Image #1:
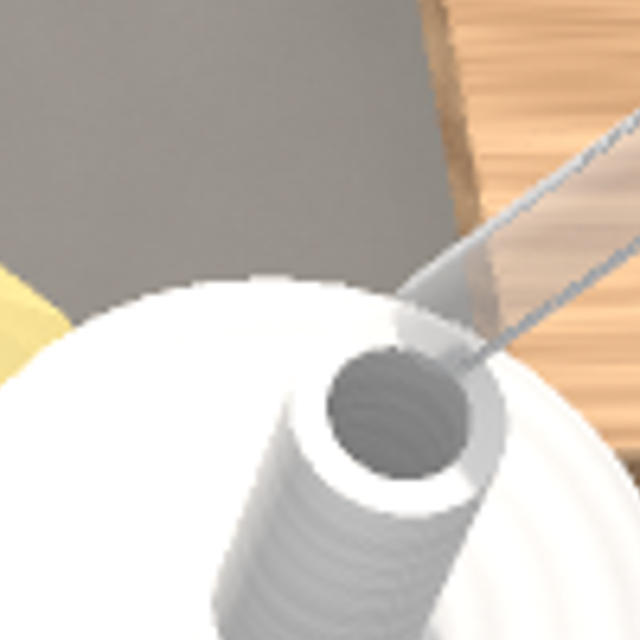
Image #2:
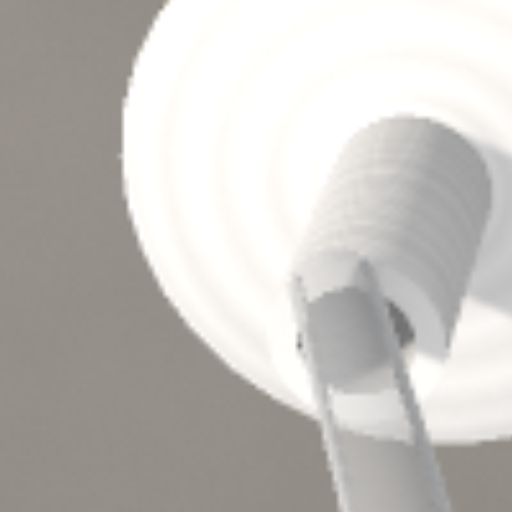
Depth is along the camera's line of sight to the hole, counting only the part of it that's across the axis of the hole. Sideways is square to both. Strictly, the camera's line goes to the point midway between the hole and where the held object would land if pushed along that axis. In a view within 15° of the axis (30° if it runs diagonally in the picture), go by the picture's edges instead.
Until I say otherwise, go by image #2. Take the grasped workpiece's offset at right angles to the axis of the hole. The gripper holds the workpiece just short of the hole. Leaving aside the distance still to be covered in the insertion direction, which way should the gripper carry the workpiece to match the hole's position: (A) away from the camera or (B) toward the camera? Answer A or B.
A
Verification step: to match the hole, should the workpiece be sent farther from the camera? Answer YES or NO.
YES
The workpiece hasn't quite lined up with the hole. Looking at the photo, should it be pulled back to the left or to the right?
It should be pulled back to the right.
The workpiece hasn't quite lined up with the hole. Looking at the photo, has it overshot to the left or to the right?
It has overshot to the left.
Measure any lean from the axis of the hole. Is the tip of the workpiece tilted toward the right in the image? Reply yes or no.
no
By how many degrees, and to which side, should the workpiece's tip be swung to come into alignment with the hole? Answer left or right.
14 degrees, right
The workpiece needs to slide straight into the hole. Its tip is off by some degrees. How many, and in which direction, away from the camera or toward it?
8 degrees, away from the camera.
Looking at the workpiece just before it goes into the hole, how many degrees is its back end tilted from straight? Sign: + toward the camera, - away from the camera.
+8°
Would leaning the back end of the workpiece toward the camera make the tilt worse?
Yes
